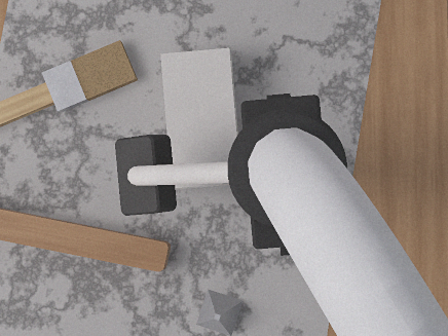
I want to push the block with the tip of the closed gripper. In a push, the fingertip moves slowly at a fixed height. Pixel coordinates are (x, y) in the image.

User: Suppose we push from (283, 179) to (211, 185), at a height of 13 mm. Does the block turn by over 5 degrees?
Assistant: Yes.
